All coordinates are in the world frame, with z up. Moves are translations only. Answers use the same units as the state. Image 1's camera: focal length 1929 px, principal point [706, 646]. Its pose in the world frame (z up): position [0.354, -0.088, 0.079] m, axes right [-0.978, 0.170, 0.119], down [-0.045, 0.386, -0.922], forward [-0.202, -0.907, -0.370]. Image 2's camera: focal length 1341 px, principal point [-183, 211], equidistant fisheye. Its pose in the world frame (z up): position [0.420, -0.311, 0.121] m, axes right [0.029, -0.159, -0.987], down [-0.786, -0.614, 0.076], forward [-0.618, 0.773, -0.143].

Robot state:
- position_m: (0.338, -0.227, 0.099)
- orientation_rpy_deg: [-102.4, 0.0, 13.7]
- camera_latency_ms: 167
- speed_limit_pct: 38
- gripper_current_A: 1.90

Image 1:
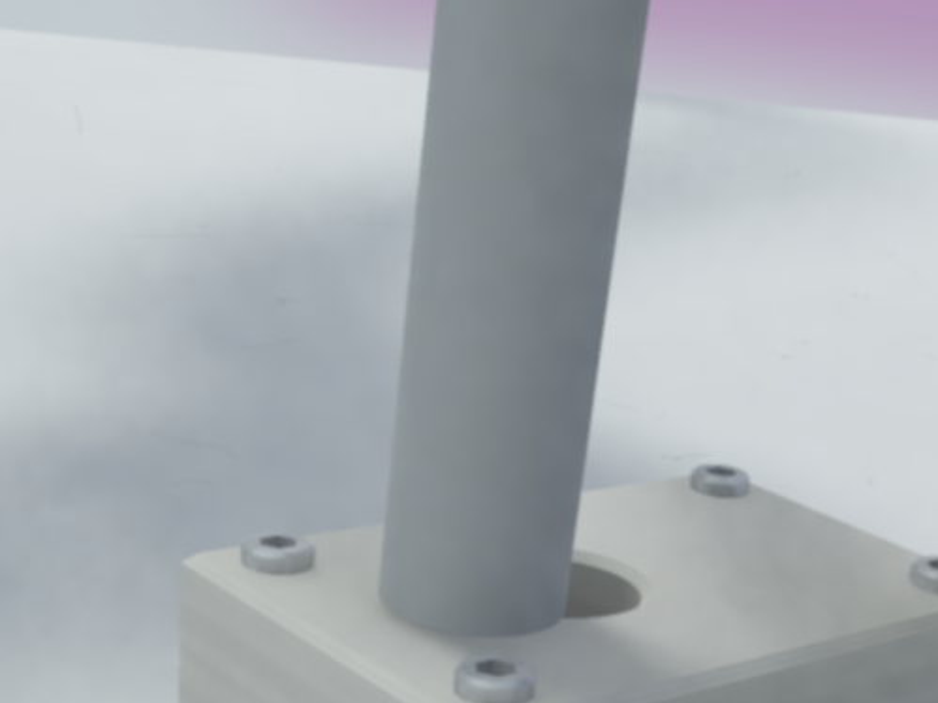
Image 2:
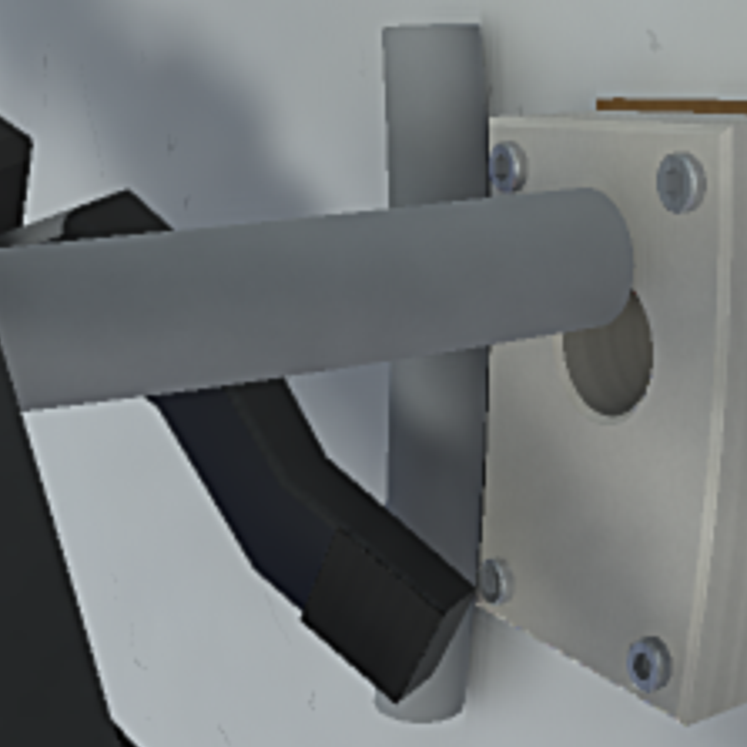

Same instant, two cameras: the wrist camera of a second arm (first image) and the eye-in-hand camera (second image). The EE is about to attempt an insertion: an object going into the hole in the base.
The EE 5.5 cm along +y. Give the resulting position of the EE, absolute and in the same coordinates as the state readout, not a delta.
(0.338, -0.172, 0.099)
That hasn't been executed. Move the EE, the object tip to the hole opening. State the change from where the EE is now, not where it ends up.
(-0.007, -0.006, 0.000)
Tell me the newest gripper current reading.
1.90 A
